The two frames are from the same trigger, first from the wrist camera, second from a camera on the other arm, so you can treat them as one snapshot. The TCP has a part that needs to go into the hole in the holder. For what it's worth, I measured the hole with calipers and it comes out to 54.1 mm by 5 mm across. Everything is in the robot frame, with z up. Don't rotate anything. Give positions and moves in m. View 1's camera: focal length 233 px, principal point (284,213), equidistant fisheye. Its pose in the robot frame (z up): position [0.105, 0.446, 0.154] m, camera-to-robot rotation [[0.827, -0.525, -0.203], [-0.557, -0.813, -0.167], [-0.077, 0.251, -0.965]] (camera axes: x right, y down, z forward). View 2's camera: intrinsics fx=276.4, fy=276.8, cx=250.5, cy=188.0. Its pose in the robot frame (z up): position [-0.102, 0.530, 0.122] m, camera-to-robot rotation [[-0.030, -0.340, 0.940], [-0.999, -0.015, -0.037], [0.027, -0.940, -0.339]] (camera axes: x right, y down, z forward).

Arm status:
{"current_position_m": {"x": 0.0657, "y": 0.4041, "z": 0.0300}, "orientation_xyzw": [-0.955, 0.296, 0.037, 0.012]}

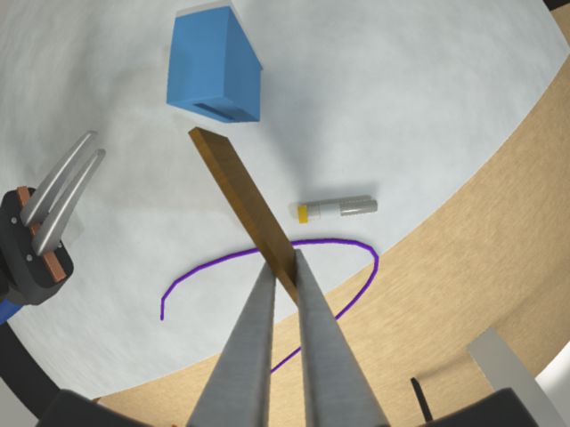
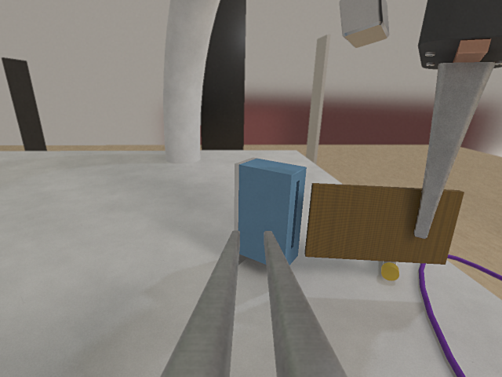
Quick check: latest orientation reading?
[-0.955, 0.296, 0.037, 0.012]
